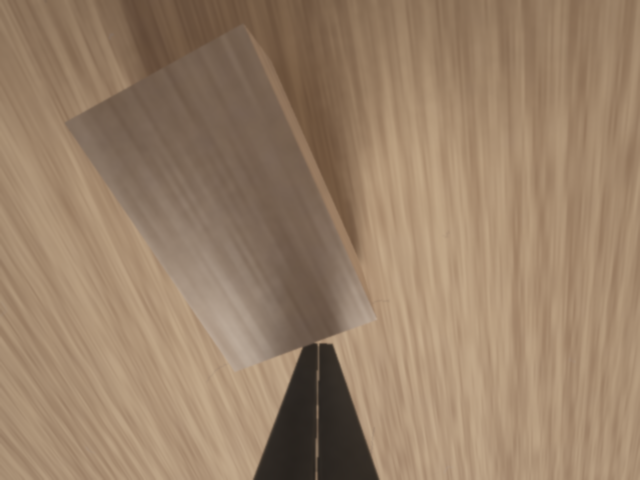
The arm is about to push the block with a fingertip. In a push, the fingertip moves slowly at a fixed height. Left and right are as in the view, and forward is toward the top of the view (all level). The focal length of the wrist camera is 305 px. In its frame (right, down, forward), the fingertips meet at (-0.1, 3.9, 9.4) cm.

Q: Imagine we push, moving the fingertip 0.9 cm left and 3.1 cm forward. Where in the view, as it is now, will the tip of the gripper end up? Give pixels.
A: (284, 273)

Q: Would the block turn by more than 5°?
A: No
